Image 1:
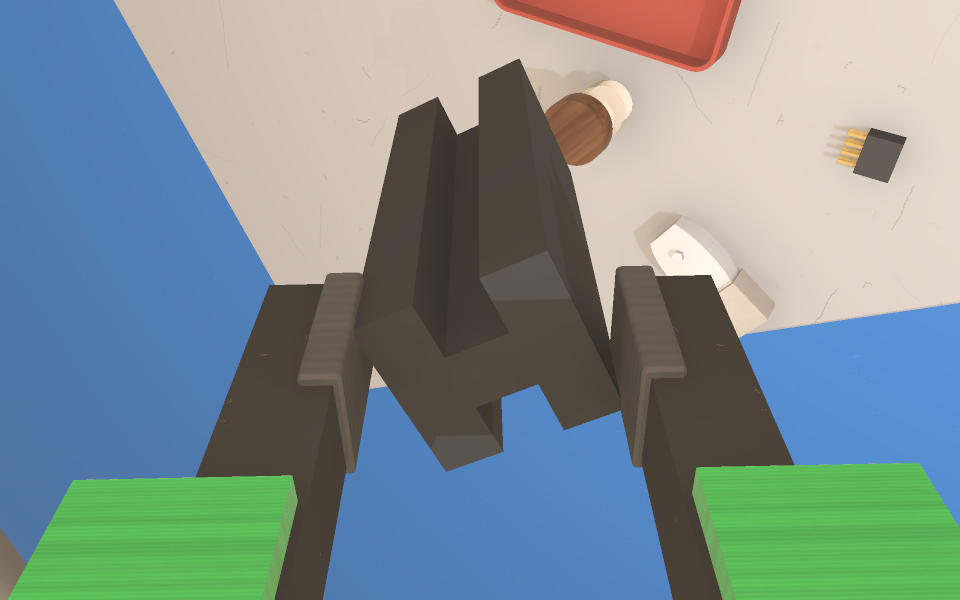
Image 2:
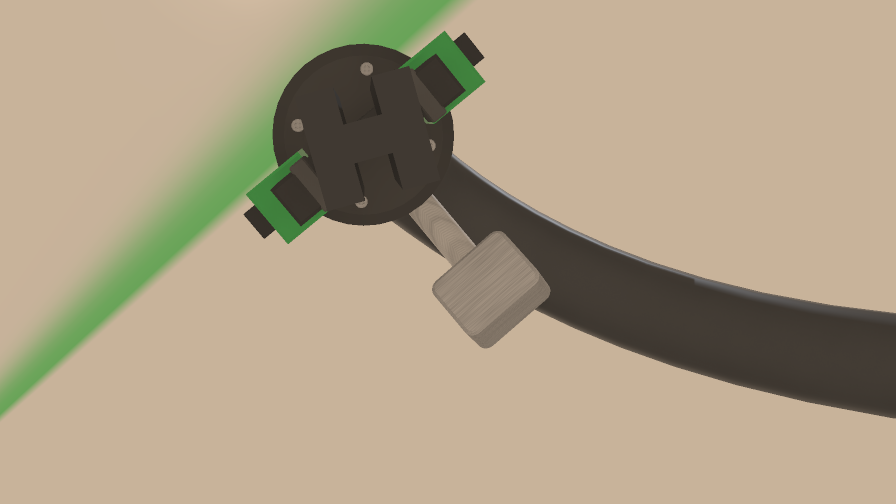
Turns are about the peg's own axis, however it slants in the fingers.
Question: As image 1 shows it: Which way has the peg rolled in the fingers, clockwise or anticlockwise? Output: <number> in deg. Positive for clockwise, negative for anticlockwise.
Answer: -24.0

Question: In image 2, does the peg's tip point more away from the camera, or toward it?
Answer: toward

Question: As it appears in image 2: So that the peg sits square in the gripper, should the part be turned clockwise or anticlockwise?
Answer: anticlockwise
